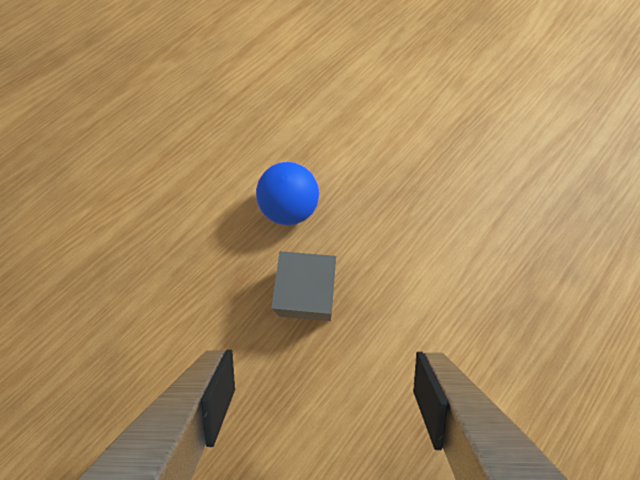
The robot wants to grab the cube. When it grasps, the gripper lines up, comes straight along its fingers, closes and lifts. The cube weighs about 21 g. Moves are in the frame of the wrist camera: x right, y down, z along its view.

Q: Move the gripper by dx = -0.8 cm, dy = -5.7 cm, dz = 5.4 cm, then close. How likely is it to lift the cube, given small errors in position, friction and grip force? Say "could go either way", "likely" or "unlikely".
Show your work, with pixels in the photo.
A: Open fingertips: (246, 215) and (368, 215)
Their height above the table: 3.4 cm
Way in: clear.
Between the pads: nothing. They close 0.9 cm to the side of it.
Answer: unlikely

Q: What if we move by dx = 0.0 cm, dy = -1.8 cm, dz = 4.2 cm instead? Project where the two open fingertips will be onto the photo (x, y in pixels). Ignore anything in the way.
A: (257, 296) and (389, 297)

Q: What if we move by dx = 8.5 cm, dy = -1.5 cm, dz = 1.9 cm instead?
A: (456, 313) and (613, 315)

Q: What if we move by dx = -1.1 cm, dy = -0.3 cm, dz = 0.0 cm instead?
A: (201, 359) and (380, 361)

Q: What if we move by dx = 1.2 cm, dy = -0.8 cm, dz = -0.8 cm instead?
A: (264, 354) and (457, 356)

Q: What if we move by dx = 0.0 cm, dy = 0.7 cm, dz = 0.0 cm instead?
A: (234, 390) and (414, 392)

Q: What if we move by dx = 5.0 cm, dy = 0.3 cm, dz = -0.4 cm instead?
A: (380, 383) and (567, 385)

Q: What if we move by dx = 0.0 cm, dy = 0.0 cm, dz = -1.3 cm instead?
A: (223, 385) and (425, 387)
